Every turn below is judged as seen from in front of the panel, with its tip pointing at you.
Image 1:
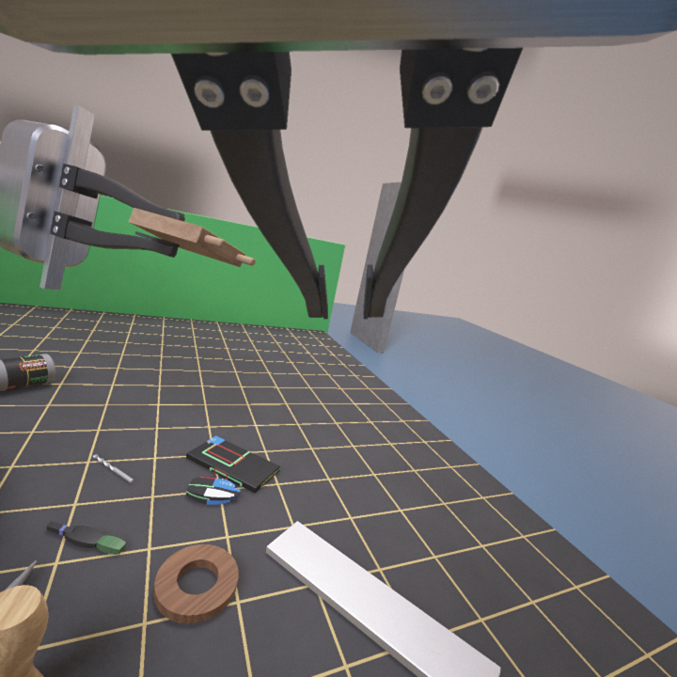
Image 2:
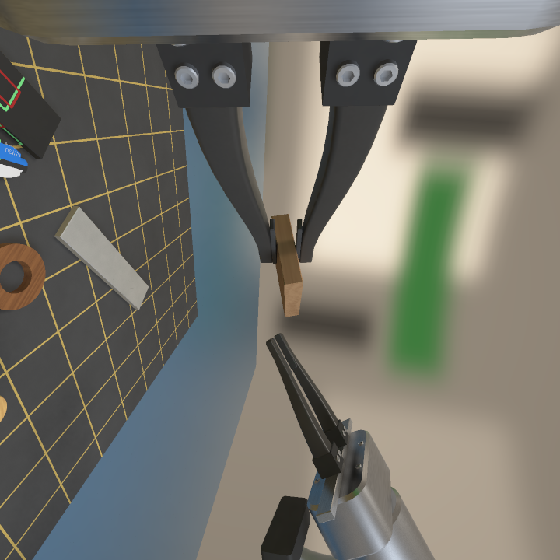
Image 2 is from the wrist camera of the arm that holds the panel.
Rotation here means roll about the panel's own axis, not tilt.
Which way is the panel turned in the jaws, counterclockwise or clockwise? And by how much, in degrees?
Clockwise, 10°
